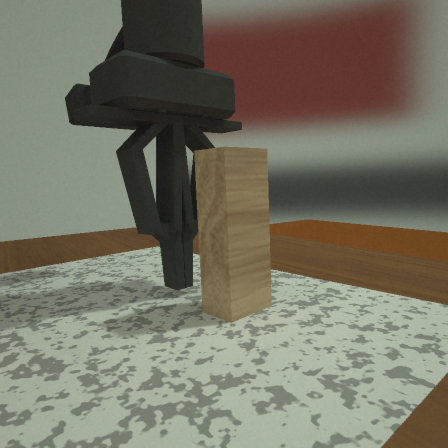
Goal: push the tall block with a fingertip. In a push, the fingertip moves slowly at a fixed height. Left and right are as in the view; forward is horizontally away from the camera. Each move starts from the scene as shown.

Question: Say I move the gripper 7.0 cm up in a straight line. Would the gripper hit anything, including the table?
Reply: No.

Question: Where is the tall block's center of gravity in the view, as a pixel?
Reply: (234, 231)

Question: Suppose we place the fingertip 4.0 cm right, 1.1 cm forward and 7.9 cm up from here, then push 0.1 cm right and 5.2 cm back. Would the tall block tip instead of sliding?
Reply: Yes.

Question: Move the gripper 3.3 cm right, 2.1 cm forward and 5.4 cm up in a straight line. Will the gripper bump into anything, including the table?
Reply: No
